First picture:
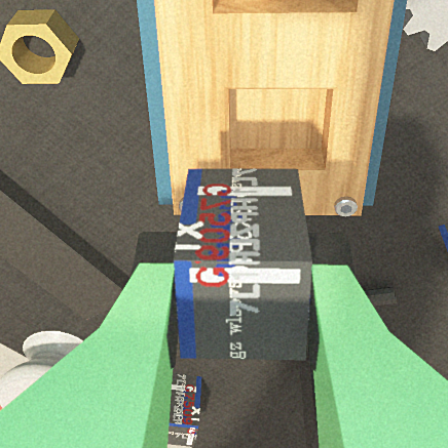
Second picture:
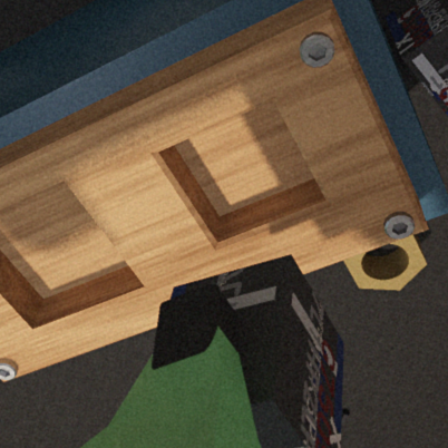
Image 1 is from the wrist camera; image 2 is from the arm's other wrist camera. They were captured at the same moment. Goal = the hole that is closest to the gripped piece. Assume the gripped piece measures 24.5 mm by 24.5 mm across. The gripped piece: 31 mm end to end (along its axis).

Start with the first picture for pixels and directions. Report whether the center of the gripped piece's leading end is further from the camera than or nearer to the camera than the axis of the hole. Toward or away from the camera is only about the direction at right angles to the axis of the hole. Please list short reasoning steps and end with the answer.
The first picture: leading end at [242, 213], hole at [279, 133]
The second picture: leading end at [259, 314], hole at [243, 179]
Let g be the gap along the axis, d the offset away from the first picture's camera, and s the offset to the right in the first picture
s ≈ -10.1 mm
In the first picture it looks 17.7 mm out along the axis: 0.59 g + 0.81 d + 0.04 s = 17.7
In the second picture it looks 25.7 mm out along the axis: 0.54 g - 0.44 d - 0.72 s = 25.7
Solving: g = 32.8 mm, d = -1.6 mm
Answer: Nearer
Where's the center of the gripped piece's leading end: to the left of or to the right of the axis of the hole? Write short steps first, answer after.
Leading end at [242, 213], hole at [279, 133]
Gap along the axis ≈ 33.0 mm
Pushed straight in, it lands at [242, 131]
Its miss has a component of 36.3 px to the left
Scale that way ≈ 3.6 px/mm
Offset = 36.3 / 3.6 = 10.1 mm
Answer: Left
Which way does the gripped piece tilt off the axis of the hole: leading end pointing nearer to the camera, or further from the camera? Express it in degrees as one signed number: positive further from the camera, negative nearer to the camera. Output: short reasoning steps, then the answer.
If it were straight, the gripped piece would be seen about 43° from end-on
It's seen about 36° from end-on
Its rear end leans 43 - 36 = 7° nearer to the camera, so its leading end points further from the camera
Answer: 7
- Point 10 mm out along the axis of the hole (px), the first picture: [281, 155]
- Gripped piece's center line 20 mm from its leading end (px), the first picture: [242, 272]
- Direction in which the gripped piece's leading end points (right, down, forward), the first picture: [0.04, -0.45, 0.89]
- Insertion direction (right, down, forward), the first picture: [0.03, -0.57, 0.82]
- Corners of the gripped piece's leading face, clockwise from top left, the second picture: [173, 286], [291, 253], [344, 342], [232, 366]
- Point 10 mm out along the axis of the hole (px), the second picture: [242, 205]
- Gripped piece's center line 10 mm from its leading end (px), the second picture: [253, 355]
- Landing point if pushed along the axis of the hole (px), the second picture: [259, 214]
